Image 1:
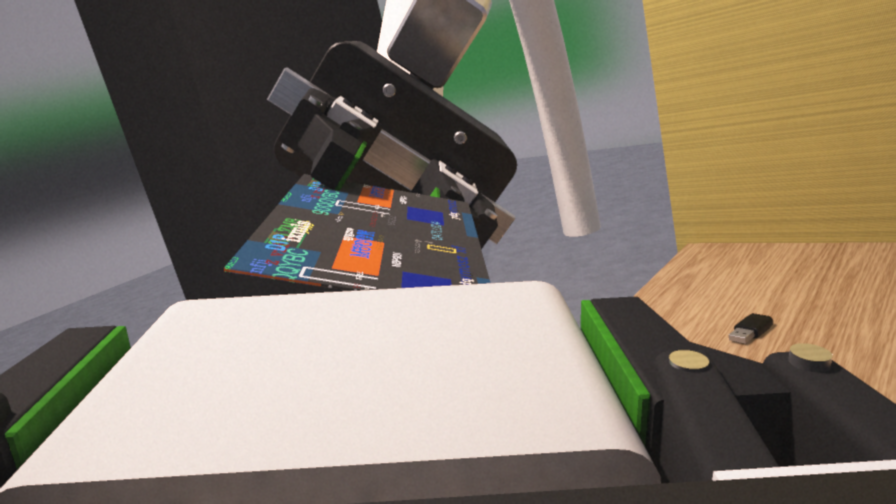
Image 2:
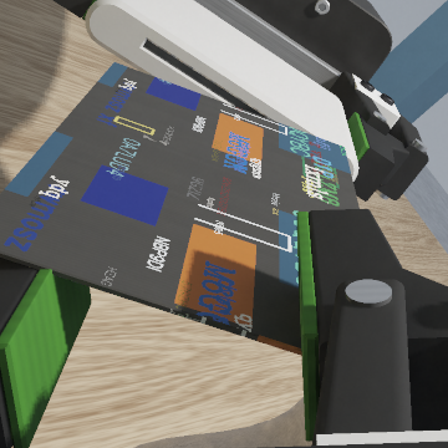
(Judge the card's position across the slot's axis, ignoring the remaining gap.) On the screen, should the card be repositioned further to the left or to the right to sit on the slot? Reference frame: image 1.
It should be repositioned further to the left.
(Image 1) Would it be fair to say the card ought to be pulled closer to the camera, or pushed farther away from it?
pushed
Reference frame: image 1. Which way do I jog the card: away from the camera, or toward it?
away
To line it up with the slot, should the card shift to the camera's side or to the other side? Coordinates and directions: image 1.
the other side
